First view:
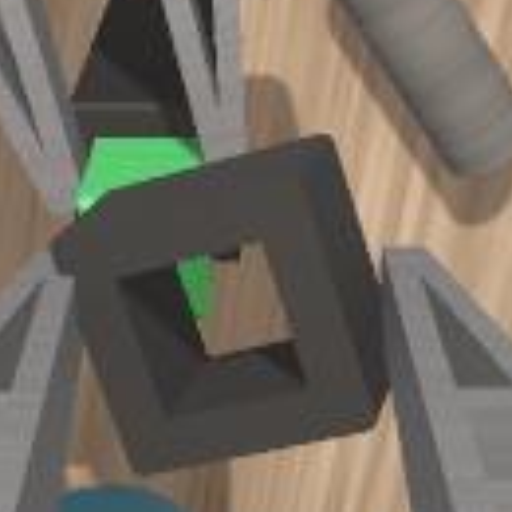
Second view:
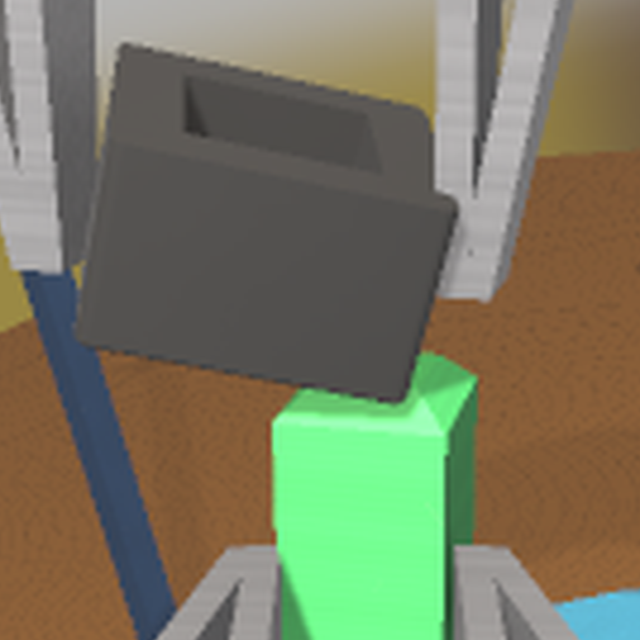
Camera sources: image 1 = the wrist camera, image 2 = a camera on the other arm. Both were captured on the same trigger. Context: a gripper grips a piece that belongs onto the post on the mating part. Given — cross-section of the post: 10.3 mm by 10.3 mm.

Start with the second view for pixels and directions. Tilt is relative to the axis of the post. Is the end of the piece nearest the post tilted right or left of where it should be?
left

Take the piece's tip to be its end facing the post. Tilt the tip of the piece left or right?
Right

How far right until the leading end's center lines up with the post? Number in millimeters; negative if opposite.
8.2

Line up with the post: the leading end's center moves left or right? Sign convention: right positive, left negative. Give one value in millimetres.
8.2
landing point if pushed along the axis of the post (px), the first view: [251, 263]
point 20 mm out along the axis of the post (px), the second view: [376, 23]
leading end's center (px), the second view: [238, 312]
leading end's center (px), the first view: [251, 277]
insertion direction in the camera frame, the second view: [0.01, 0.89, 0.46]
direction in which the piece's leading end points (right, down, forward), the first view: [0.25, -0.36, 0.90]
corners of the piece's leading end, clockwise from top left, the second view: [87, 224], [378, 282], [407, 409], [71, 347]

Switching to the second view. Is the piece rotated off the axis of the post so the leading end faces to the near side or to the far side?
far side
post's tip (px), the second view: [377, 368]

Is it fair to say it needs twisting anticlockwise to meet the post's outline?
No

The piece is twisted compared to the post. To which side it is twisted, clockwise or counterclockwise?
Counterclockwise
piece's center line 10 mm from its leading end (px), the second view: [274, 152]
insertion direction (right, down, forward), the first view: [-0.01, -0.37, 0.93]
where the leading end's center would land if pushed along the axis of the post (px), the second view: [240, 360]

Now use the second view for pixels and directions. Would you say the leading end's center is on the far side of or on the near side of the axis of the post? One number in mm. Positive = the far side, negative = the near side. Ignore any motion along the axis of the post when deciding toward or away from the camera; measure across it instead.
1.8

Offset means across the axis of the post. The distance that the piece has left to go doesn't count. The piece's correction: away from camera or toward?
Toward the camera.

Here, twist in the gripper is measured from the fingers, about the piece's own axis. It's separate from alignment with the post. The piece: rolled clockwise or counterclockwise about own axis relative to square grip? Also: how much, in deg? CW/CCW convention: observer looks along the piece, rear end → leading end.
18° counterclockwise
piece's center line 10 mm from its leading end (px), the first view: [218, 324]
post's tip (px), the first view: [143, 269]

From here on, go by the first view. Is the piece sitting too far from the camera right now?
No

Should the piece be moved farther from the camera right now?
Yes
